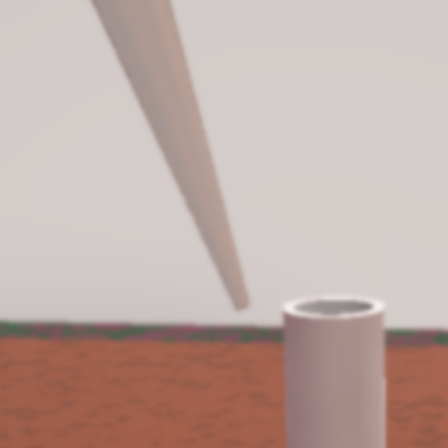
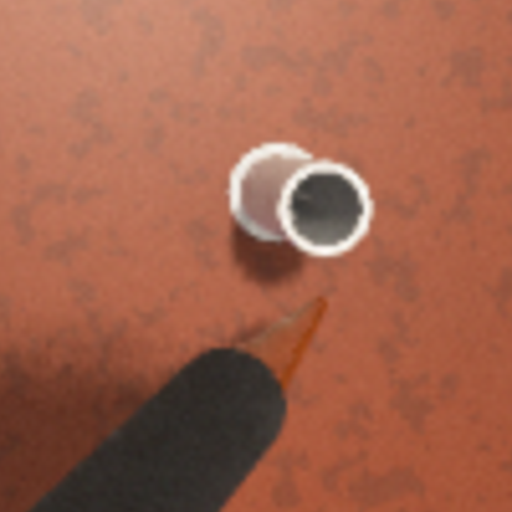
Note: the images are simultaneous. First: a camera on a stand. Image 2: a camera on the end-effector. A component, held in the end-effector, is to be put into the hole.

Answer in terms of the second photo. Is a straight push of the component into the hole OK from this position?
No. Tilt the component's back end 22.9 degrees to the right and 8.4 degrees toward the top of the picture, pivoting on its tip. Move the component 0.5 mm to the right and 14.3 mm toward the top of the picture. Then push it straight in.

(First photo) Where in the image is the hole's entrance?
(333, 307)

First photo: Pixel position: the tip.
(243, 307)

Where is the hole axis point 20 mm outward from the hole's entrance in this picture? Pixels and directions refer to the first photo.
(331, 165)

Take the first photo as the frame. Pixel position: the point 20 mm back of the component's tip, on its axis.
(194, 172)

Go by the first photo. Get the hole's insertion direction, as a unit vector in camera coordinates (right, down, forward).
[0.02, 0.96, 0.28]

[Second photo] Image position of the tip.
(322, 302)

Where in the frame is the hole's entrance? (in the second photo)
(325, 208)

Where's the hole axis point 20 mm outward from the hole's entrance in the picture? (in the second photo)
(350, 217)

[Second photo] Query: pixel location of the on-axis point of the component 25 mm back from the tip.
(280, 347)

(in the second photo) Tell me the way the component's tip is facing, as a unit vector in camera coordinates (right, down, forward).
[0.39, -0.31, 0.87]

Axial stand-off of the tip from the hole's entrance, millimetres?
1.5 mm

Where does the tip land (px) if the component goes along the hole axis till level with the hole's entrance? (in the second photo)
(320, 301)

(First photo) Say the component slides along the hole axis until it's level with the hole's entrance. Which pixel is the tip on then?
(243, 318)
